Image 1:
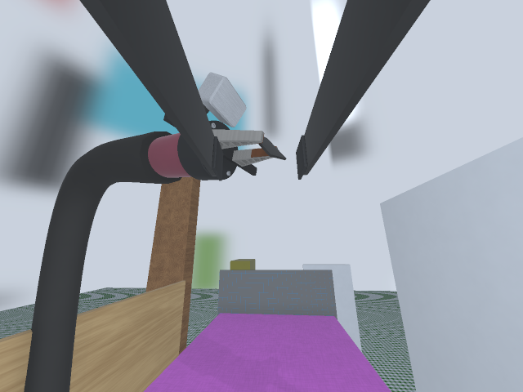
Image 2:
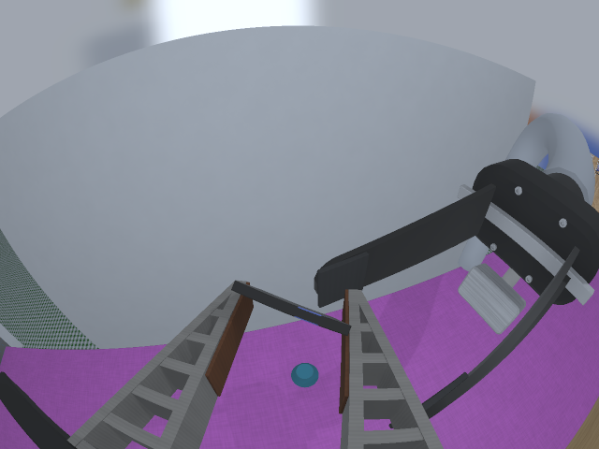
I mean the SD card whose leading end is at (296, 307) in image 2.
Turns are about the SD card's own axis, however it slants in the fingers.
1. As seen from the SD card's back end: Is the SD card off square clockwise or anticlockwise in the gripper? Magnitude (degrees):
Clockwise, 17°
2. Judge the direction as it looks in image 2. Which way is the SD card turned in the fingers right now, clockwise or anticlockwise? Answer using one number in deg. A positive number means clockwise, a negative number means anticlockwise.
+17
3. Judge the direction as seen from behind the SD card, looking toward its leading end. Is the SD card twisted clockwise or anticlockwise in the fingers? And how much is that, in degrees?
Clockwise, 17°
